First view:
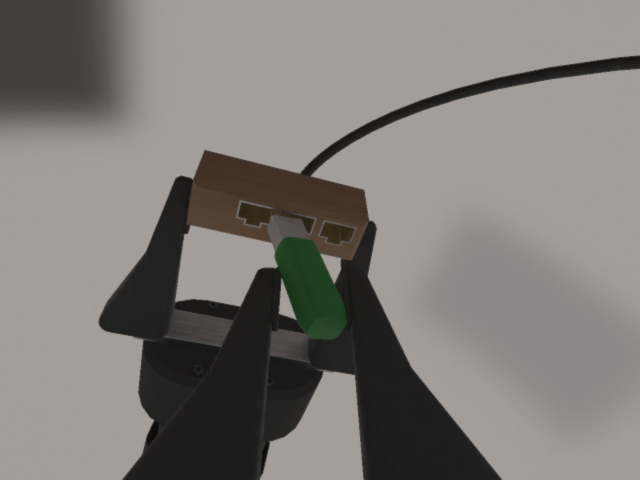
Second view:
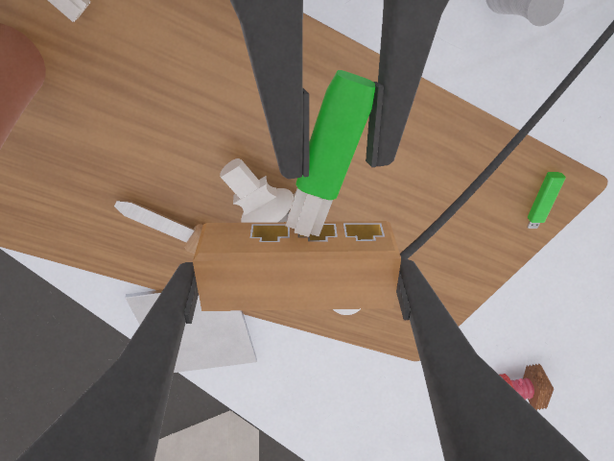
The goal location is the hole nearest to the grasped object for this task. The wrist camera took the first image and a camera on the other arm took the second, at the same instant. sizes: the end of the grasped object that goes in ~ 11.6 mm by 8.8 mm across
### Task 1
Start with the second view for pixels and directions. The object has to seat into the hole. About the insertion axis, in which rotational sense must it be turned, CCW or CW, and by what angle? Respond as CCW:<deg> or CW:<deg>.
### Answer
CCW:7
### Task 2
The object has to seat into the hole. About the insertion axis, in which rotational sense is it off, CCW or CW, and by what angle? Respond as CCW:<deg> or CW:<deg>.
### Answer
CW:7
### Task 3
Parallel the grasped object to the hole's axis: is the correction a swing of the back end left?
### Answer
Yes
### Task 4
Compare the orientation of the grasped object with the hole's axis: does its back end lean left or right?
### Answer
Right
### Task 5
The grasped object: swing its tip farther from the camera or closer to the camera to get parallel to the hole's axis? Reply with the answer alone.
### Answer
Farther
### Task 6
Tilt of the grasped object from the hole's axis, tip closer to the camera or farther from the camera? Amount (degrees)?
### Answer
3° closer
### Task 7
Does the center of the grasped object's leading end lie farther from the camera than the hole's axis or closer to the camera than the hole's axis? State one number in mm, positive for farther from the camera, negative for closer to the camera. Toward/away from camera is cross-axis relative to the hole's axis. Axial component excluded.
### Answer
-0.6
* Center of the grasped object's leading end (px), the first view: (284, 223)
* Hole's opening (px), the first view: (297, 222)
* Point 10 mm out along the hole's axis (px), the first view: (296, 239)
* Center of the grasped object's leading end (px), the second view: (302, 226)
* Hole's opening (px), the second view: (317, 230)
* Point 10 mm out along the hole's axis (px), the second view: (317, 205)
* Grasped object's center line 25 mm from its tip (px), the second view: (326, 160)
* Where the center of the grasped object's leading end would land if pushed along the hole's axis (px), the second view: (302, 231)
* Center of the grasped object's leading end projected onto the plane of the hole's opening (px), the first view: (284, 220)
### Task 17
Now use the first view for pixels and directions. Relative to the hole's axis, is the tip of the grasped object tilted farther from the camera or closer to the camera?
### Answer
Closer
